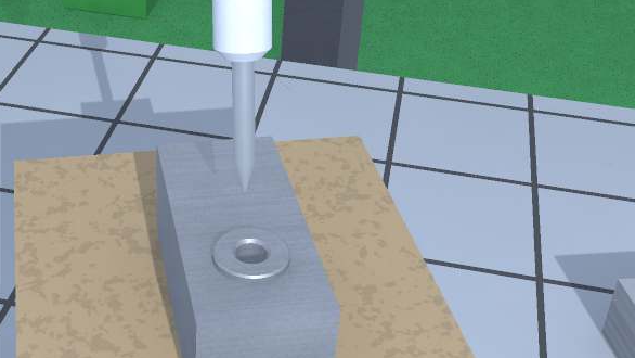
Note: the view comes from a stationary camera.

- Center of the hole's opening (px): (251,250)
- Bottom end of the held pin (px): (244,190)
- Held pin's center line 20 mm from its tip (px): (243,90)
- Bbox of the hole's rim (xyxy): [235, 240, 267, 261]
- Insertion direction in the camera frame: [-0.03, 0.85, 0.53]
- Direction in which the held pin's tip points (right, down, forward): [0.02, 0.96, 0.28]
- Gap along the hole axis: 12.2 mm
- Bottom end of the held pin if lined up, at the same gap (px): (254,201)
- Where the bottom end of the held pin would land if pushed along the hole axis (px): (242,239)
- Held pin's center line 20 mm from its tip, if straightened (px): (249,102)

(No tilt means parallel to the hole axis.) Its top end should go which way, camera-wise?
Toward the camera.

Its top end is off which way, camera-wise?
Away from the camera.

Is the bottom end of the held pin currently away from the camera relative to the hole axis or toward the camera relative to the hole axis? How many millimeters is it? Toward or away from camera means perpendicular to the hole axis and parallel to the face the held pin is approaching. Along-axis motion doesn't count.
3.2 mm away

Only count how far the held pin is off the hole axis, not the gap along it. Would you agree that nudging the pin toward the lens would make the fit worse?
No

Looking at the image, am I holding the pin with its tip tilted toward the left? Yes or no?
No

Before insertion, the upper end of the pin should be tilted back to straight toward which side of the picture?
Right
